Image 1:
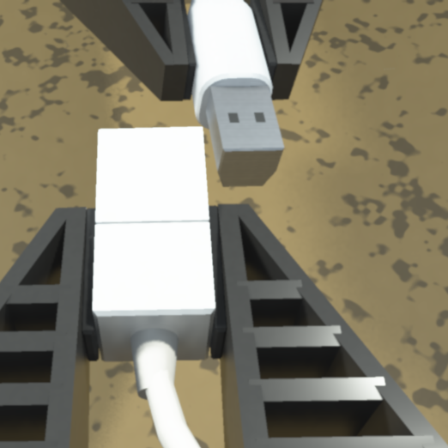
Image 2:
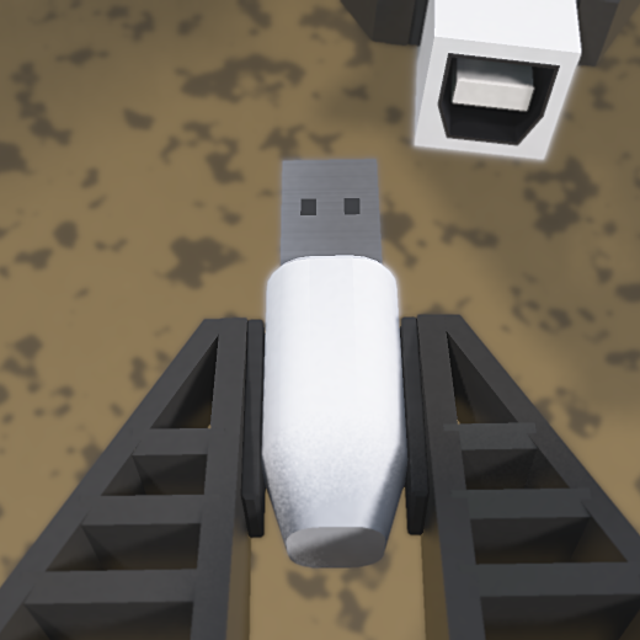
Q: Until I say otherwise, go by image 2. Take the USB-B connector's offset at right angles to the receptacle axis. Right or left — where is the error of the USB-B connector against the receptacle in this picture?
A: Left

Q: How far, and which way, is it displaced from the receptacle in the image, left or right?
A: 13.6 mm left

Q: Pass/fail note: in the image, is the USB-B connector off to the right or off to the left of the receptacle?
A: Off to the left

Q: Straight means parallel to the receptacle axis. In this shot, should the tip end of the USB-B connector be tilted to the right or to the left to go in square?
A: It should be tilted to the right.

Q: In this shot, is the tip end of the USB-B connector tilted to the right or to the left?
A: It's tilted to the left.

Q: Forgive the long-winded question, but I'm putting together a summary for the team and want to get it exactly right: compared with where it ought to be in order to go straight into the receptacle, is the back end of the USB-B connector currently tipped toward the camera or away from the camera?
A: Away

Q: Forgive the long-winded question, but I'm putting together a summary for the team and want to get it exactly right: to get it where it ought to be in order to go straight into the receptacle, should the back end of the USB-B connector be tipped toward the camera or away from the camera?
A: Toward

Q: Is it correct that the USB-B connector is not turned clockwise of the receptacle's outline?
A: Yes

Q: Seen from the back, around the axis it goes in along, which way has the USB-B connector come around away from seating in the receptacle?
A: Counterclockwise

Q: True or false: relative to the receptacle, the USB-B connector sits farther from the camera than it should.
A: True

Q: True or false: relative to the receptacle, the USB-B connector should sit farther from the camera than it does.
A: False

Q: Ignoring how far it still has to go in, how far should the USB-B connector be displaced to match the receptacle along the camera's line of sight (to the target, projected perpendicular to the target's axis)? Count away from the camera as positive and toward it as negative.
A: -5.6 mm
